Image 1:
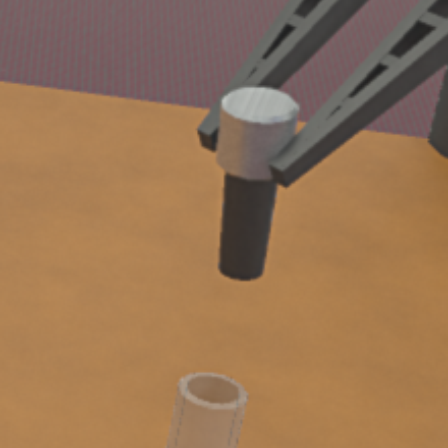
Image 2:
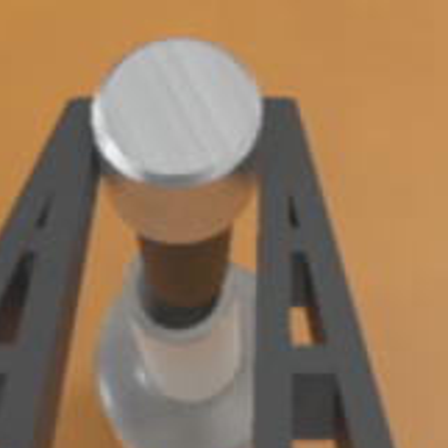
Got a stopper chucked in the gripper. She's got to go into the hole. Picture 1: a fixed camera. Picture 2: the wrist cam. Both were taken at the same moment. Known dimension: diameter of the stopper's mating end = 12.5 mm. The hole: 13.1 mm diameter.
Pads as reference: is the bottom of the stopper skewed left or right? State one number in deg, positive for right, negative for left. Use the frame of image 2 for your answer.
-1.8

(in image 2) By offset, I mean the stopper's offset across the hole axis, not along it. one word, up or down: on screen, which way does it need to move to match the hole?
up

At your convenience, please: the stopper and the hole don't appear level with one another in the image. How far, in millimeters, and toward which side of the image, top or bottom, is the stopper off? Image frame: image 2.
Toward the bottom, 5.4 mm

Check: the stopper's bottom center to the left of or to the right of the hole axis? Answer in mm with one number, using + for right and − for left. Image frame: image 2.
2.8

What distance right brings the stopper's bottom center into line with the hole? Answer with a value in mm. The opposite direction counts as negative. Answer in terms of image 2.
-2.8

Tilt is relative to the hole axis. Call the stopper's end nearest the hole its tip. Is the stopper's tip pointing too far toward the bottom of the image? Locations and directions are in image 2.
Yes

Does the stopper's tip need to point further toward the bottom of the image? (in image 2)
No
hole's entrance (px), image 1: (213, 389)
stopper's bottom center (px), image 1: (241, 269)
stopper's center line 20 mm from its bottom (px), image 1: (249, 195)
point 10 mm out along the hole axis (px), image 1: (220, 354)
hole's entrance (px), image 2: (179, 285)
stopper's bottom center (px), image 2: (186, 265)
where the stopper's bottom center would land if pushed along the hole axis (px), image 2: (196, 322)
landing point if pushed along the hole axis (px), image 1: (218, 378)

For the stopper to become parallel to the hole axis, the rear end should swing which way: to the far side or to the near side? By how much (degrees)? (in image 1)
4.1 deg to the far side

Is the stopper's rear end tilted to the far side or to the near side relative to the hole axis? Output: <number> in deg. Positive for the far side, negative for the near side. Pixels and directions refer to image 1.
-4.1
